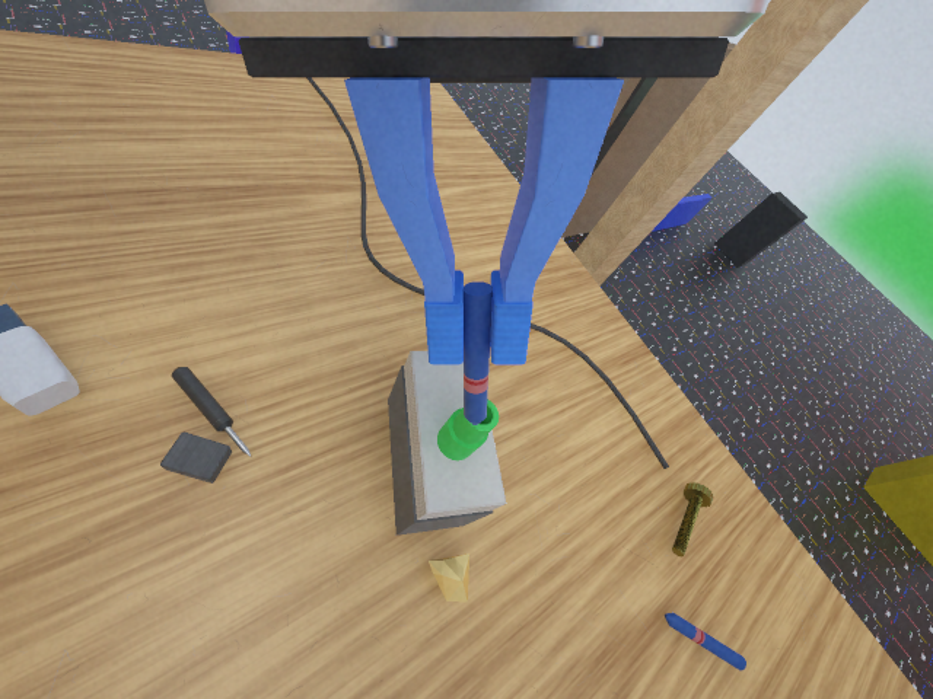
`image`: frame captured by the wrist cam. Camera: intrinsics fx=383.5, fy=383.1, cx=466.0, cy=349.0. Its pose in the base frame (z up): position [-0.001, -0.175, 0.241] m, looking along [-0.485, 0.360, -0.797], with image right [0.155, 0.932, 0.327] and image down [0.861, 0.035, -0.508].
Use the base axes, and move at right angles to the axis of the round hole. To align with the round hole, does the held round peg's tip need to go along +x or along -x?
-x
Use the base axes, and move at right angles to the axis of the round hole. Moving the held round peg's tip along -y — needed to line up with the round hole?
no
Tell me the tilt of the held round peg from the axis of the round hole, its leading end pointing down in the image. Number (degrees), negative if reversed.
19.3
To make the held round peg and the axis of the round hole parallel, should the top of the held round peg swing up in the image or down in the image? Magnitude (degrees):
down, 19.3°
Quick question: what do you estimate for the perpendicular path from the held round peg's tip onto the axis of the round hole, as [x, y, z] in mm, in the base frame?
[-8.2, 9.2, 0.0]
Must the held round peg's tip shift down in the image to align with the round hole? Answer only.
no
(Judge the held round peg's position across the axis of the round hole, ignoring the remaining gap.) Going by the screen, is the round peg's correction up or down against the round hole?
The correction is up on the screen.
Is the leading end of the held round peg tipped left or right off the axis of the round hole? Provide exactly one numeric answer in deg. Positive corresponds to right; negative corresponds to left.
18.0
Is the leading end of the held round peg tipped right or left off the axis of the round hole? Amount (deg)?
right, 18.0°
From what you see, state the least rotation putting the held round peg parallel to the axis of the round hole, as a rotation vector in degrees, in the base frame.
[-15, 22, 0]
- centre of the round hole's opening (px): (482, 413)
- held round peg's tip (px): (475, 423)
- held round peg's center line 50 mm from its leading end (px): (477, 307)
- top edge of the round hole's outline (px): (482, 402)
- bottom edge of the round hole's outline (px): (482, 424)
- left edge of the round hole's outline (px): (471, 411)
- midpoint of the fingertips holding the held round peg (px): (476, 344)
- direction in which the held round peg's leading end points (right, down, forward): [0.00, 0.79, 0.62]
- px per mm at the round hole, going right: 2.3
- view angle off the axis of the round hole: 31.2°
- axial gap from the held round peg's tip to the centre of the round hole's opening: 12 mm
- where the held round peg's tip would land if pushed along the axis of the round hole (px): (464, 433)
